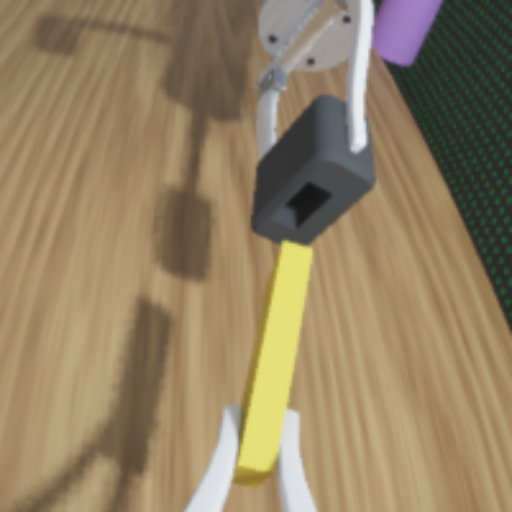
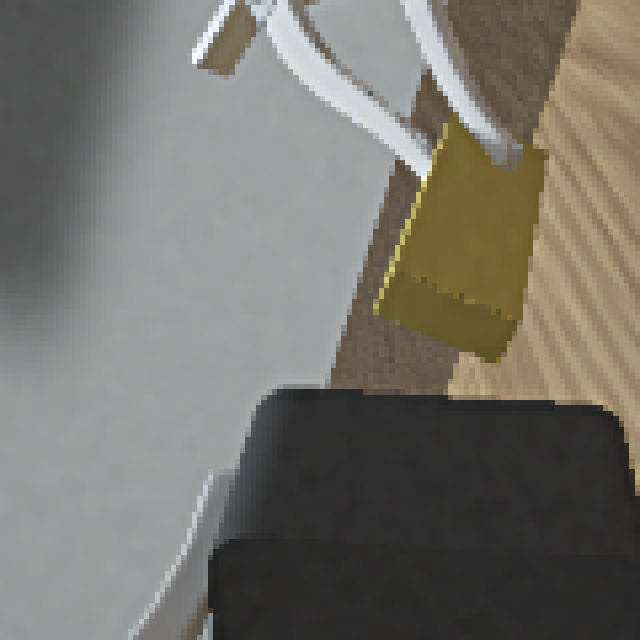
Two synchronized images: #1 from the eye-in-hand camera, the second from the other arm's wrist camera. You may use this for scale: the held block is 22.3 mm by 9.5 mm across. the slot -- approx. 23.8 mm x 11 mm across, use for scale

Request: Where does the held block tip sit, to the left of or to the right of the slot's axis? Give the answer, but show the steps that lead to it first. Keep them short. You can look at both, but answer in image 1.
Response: Tip at [289, 263], slot at [301, 207]
Gap along the axis ≈ 29.6 mm
Pushed straight in, it lands at [291, 199]
Its miss has a component of 10.0 px left
Scale that way ≈ 2.76 px/mm
Offset = 10.0 / 2.76 = 3.6 mm
Answer: left
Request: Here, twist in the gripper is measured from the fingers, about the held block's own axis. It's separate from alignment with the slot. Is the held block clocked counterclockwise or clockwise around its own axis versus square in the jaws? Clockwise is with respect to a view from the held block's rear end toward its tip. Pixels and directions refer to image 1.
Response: clockwise
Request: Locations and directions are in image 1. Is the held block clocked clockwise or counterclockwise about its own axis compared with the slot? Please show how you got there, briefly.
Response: Across its tip, its midline runs from [275, 260] to [303, 267]
Matched to the slot, that would run from [277, 257] to [301, 270]
So it's rolled about 20° counterclockwise
Answer: counterclockwise
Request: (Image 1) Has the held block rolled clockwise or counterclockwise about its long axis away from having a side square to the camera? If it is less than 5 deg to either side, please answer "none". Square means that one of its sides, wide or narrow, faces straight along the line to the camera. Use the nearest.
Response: clockwise
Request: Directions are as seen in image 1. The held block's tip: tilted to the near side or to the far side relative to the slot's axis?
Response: near side
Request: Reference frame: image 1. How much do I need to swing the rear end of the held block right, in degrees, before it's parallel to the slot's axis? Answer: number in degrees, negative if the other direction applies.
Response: 7
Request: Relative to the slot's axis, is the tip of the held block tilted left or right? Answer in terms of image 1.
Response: right
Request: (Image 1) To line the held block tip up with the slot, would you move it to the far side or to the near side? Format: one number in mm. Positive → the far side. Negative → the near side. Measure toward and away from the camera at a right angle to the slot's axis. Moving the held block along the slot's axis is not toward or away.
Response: 3.6
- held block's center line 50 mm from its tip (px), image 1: [262, 406]
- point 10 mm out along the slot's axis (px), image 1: [301, 227]
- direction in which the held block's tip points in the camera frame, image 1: [0.17, -0.79, 0.60]
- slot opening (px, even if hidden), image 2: [445, 444]
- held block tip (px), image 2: [446, 318]
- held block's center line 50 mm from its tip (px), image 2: [481, 190]
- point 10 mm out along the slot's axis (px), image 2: [447, 408]
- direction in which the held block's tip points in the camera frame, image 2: [-0.13, 0.40, -0.91]
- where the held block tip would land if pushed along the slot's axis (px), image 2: [440, 414]
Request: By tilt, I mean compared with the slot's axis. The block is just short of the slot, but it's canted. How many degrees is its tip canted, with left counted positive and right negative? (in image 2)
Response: +6°
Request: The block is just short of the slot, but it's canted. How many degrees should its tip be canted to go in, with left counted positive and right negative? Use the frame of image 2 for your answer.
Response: -6°
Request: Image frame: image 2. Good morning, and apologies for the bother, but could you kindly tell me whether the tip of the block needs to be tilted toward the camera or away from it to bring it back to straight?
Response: Toward
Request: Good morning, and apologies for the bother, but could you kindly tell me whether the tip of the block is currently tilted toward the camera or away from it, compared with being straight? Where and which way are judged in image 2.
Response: Away
